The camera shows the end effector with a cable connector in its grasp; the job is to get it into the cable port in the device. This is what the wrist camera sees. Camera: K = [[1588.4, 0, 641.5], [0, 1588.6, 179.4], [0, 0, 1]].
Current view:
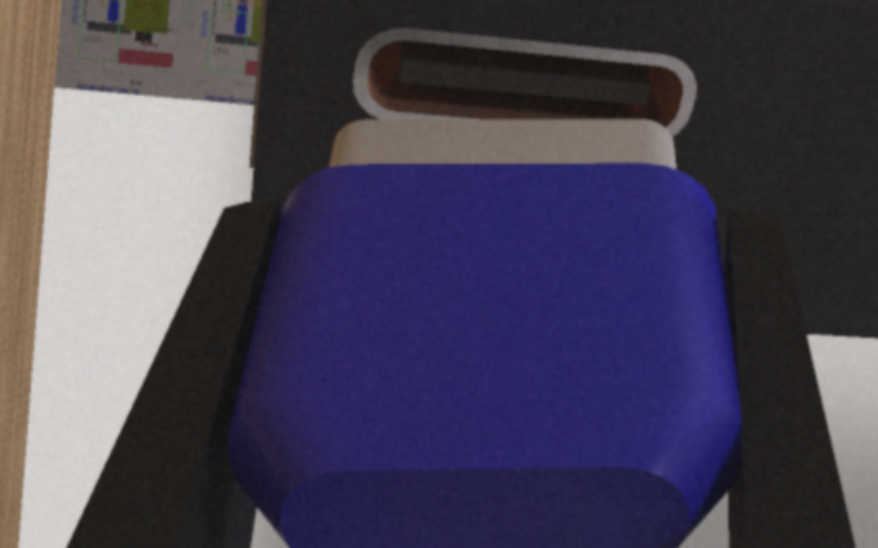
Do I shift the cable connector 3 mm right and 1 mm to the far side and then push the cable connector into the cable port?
Not yet. Swing the cable connector's tail end 6° right, pivoting on its leading end. Roll it 10° clockwise, as seen from its tail end. Then make that move, and slide it straight in.
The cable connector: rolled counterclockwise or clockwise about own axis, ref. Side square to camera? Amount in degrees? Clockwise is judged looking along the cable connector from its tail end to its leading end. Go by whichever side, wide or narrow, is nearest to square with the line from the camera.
4° counterclockwise
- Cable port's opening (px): (528,88)
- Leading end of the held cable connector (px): (505,154)
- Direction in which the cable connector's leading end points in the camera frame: [-0.04, -0.58, 0.82]
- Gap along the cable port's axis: 11 mm
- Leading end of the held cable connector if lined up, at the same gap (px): (539,158)
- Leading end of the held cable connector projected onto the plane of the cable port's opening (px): (495,84)
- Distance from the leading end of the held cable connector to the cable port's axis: 3 mm
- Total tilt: 6°
